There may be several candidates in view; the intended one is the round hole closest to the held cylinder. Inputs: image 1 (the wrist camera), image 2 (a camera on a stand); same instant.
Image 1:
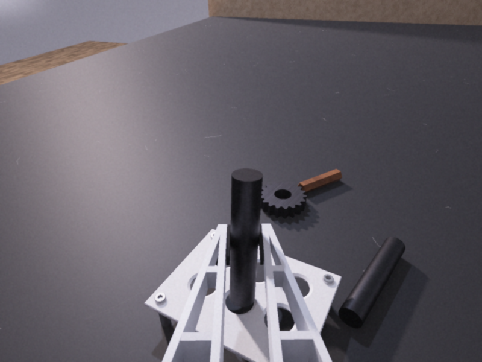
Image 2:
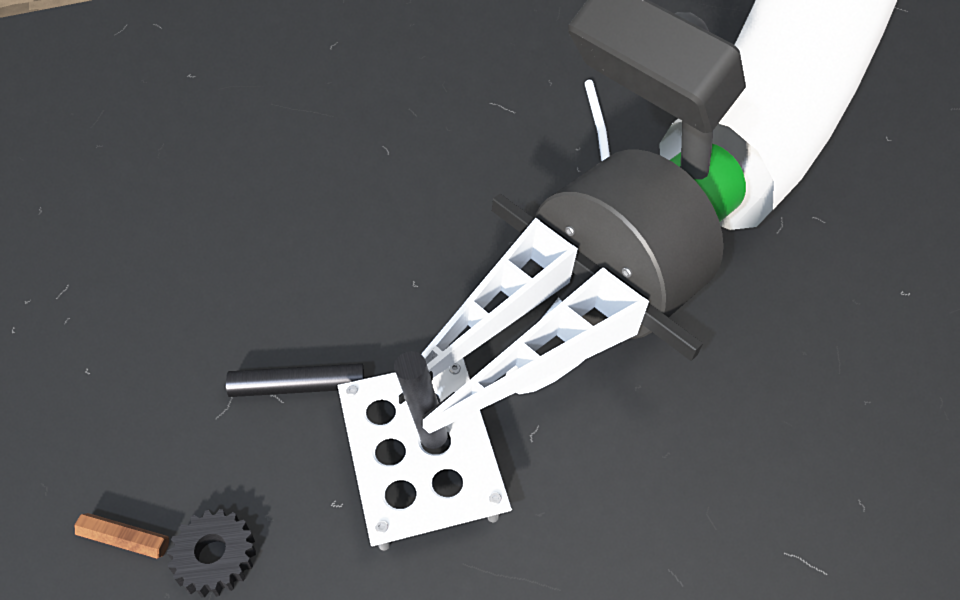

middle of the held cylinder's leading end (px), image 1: [242, 297]
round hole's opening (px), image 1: [239, 300]
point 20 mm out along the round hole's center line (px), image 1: [238, 270]
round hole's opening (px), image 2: [436, 439]
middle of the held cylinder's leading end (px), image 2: [433, 435]
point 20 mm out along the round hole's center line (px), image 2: [435, 417]
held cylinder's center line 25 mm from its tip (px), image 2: [425, 410]
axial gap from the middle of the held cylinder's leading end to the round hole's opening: 2.0 mm
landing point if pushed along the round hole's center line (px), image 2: [433, 438]
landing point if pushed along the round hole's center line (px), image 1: [242, 299]
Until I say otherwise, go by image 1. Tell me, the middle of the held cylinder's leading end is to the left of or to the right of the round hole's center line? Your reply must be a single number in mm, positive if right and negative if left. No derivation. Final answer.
1.3
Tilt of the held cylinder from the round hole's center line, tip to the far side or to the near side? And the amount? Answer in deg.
8° to the near side
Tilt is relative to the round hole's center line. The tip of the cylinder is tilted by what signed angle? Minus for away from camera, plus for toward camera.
+8°
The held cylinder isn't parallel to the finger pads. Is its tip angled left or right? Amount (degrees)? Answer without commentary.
3° left
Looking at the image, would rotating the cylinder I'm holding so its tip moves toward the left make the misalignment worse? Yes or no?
Yes
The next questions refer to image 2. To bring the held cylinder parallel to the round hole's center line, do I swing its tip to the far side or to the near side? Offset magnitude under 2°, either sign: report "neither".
near side
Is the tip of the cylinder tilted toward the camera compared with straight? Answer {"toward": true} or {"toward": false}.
{"toward": false}
